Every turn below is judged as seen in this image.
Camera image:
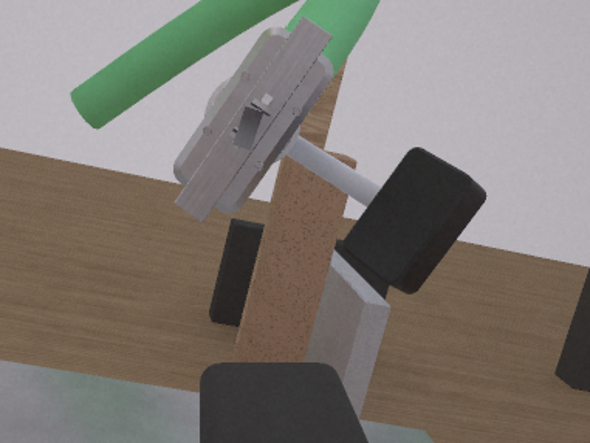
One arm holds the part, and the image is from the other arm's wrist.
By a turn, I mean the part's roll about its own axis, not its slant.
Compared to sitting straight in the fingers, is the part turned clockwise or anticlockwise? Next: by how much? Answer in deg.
anticlockwise, 16°
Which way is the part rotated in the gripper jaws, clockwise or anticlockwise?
anticlockwise
